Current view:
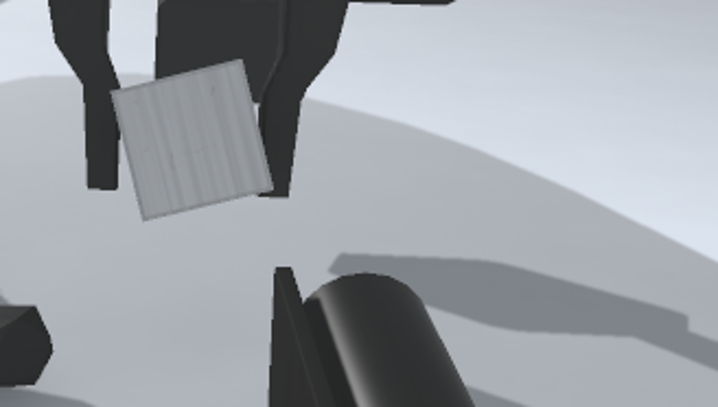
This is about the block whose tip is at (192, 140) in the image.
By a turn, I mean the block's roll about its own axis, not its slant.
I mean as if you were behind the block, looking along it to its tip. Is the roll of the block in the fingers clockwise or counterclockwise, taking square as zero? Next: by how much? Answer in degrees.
clockwise, 16°
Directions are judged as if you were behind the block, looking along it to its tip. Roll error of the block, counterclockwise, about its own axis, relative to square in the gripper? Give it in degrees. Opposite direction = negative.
-16
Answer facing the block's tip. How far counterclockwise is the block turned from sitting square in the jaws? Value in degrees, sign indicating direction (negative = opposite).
+16
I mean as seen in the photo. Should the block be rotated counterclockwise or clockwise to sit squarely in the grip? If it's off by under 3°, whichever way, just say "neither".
clockwise
